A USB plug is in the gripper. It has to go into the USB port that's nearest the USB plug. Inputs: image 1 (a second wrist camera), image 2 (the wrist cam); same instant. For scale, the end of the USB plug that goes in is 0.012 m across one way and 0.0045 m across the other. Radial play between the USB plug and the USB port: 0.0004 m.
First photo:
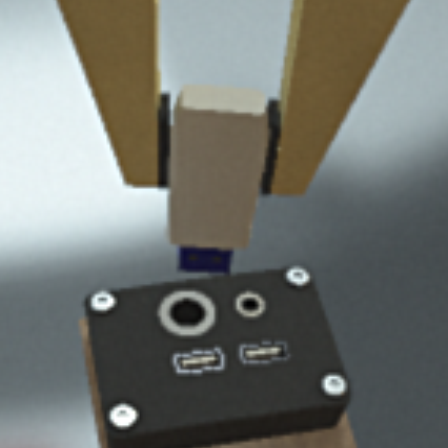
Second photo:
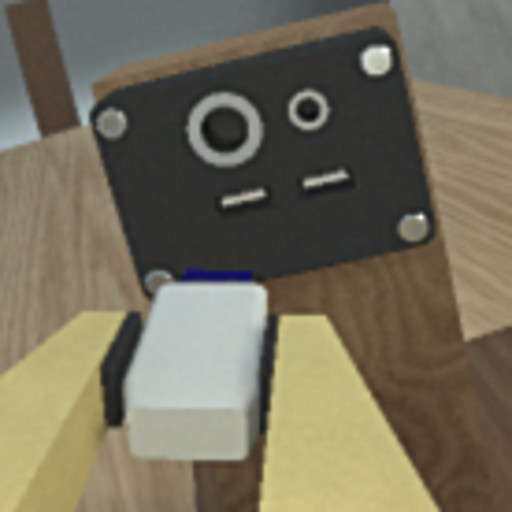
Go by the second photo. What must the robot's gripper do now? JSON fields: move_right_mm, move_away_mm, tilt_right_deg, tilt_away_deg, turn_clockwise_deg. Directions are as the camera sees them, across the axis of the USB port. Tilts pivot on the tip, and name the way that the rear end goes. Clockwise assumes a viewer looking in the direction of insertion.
{"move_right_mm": 1.0, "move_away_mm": -0.9, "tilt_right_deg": -1, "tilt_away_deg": 1, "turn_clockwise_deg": -13}
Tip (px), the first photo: (203, 266)
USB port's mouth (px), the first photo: (199, 361)
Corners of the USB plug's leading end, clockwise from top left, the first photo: (178, 257), (229, 260), (229, 275), (177, 271)
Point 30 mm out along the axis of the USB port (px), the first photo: (205, 300)
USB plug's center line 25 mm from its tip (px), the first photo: (212, 192)
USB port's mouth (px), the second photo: (244, 202)
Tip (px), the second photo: (218, 281)
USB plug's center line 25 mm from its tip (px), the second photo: (205, 344)
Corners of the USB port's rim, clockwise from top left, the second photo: (214, 197), (268, 185), (274, 207), (220, 219)
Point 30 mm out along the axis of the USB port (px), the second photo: (232, 249)
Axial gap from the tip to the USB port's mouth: 44.7 mm
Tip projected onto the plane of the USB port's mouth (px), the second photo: (239, 205)
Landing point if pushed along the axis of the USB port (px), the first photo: (195, 363)

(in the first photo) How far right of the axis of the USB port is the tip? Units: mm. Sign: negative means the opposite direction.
-1.2
